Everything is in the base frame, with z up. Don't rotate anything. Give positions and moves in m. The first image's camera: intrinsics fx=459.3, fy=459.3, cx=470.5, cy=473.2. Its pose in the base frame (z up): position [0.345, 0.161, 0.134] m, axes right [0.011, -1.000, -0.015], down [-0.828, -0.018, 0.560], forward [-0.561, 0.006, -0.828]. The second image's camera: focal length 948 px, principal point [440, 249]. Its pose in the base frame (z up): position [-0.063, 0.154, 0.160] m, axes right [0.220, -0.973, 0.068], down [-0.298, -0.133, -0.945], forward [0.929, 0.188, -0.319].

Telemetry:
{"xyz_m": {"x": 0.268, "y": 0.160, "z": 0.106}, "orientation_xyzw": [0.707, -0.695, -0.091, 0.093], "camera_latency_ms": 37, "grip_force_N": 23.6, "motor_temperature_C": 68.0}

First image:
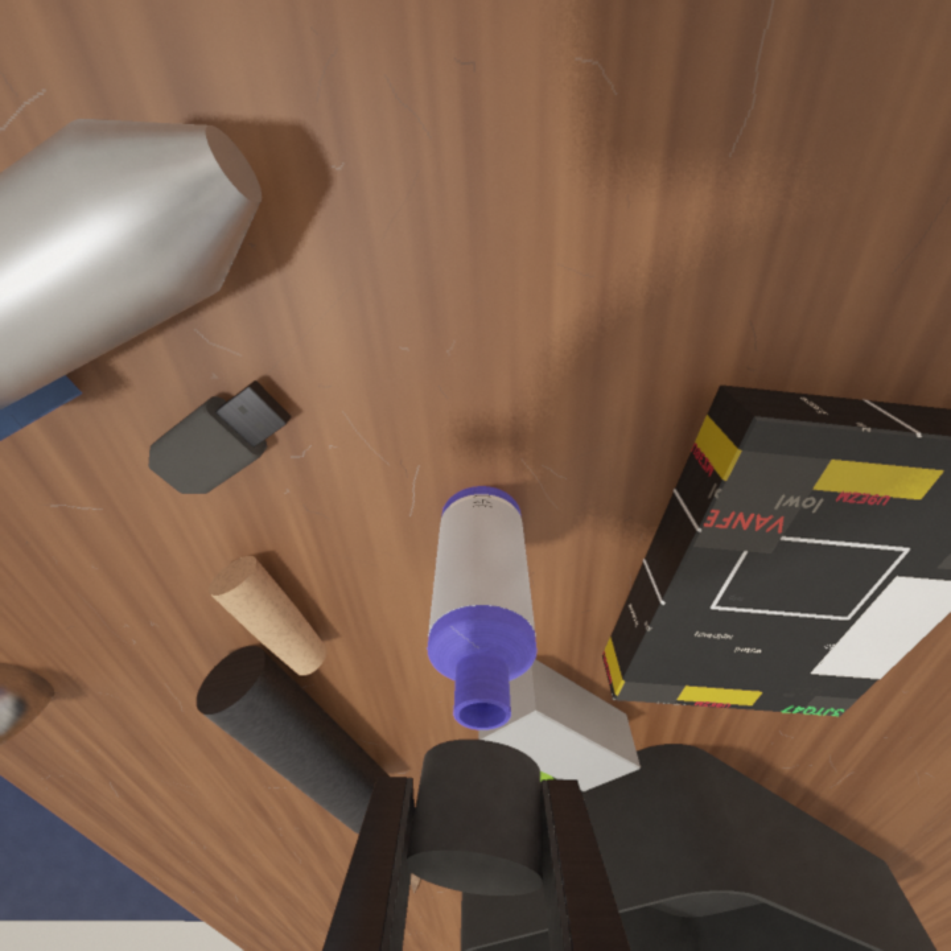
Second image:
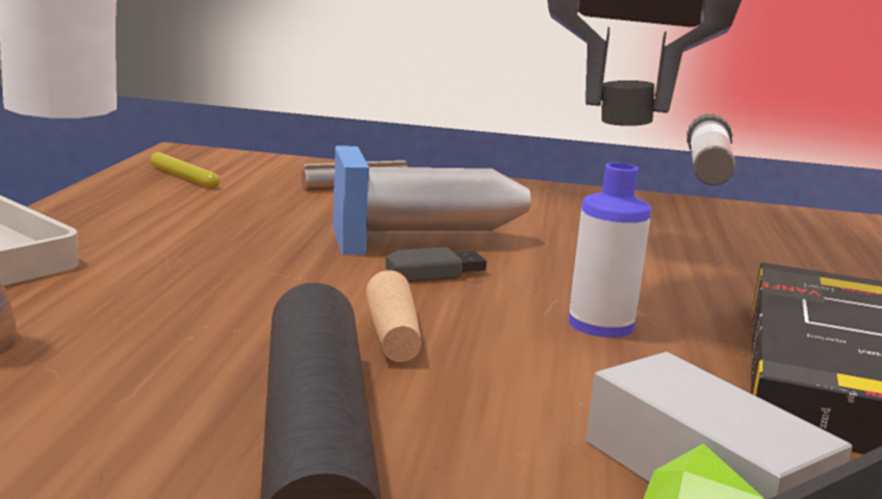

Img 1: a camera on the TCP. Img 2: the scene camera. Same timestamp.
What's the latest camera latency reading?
37 ms
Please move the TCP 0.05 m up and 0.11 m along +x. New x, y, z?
{"x": 0.378, "y": 0.160, "z": 0.156}
